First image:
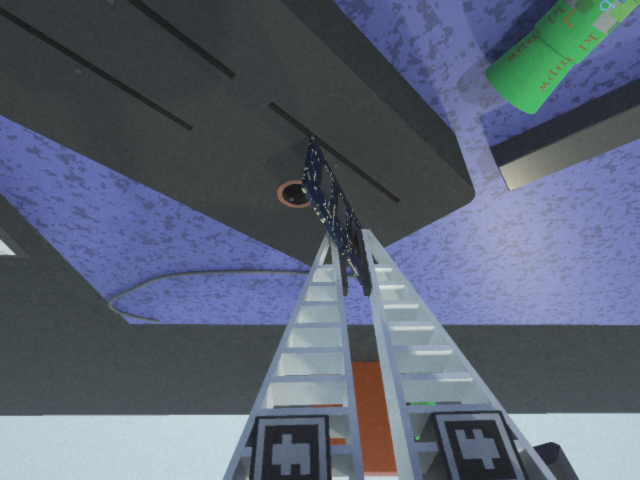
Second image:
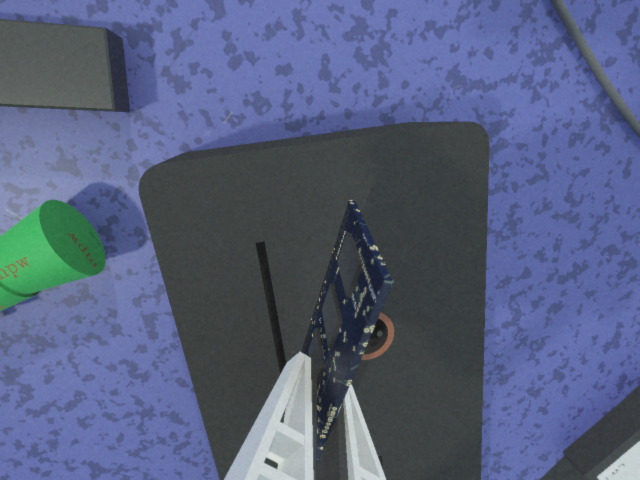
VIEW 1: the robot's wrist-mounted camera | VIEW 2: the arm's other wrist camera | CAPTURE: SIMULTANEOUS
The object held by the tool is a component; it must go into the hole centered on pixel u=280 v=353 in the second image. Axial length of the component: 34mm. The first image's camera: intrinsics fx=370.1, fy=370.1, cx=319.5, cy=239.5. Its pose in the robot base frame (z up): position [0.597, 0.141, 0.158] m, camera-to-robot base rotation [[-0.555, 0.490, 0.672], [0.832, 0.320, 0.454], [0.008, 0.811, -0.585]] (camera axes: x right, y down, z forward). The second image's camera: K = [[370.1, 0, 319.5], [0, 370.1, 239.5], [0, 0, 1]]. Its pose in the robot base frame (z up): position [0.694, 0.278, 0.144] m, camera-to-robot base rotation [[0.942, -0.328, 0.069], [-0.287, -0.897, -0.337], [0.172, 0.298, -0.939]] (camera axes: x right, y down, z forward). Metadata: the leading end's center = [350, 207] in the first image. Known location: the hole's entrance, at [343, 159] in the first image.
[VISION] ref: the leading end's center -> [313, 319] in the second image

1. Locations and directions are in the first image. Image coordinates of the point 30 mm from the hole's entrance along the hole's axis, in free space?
[346, 215]
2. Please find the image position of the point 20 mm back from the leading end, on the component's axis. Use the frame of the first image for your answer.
[349, 238]
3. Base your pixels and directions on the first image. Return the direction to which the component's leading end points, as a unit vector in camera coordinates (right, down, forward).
[0.06, -0.68, 0.73]
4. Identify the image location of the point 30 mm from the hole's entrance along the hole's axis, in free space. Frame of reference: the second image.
[289, 425]
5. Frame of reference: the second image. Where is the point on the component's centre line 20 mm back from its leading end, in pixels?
[320, 375]
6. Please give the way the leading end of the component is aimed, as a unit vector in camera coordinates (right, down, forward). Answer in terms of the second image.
[-0.10, -0.48, 0.87]
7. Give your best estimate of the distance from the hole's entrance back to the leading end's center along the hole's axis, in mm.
10
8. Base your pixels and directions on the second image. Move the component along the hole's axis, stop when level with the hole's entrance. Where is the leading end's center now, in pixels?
[308, 303]
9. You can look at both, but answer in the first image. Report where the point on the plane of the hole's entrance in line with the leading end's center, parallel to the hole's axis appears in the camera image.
[348, 191]
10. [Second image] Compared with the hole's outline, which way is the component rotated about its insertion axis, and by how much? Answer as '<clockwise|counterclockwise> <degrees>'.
clockwise 20
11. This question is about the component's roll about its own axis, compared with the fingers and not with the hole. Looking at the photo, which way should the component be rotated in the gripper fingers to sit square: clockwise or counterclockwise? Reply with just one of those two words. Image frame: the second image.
clockwise
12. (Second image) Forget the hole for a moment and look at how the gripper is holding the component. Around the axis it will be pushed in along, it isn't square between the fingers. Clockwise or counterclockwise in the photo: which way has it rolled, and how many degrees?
counterclockwise, 27 degrees
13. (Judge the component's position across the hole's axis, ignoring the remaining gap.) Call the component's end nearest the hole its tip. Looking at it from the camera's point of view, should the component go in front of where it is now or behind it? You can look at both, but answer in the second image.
behind
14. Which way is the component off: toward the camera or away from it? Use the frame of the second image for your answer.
Toward the camera, 15 mm.
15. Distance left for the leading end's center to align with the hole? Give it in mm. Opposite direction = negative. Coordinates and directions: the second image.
12
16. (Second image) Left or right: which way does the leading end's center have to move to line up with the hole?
left
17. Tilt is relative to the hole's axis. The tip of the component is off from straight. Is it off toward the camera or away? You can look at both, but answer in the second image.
toward
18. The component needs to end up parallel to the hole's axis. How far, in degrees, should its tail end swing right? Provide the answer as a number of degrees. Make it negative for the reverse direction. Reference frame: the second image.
6
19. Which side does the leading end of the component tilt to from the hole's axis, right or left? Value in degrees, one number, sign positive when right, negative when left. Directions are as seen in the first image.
3
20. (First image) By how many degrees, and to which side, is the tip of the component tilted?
3° to the right
